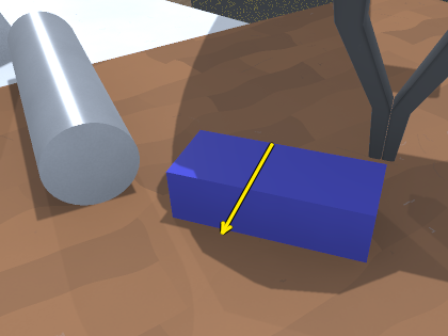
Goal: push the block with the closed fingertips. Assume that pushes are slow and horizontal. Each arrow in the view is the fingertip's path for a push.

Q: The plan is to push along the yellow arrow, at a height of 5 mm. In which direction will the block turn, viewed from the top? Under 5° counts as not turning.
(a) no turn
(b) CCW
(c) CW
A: b
